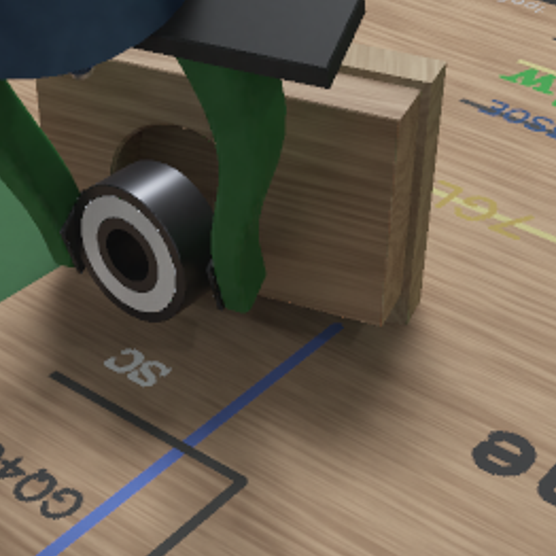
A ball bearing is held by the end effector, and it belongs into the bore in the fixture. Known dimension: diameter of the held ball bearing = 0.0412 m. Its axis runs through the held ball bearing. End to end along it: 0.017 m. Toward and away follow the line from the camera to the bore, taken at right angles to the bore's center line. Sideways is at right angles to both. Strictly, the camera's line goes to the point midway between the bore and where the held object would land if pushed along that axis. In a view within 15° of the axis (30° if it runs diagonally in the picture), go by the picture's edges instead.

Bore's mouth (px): x=179, y=194
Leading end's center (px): x=168, y=229
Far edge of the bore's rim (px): x=143, y=235
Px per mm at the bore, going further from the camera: 2.7
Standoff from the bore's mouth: 13.3 mm
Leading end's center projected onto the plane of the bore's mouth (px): x=189, y=206
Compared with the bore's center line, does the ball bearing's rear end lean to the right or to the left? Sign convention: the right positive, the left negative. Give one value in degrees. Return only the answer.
-13
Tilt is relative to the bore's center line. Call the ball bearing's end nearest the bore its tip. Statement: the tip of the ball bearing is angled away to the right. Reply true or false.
true
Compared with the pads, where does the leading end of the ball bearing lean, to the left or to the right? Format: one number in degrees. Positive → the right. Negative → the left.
16
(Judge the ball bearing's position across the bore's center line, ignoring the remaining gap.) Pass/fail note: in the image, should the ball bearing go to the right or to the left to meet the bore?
To the left
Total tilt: 16°
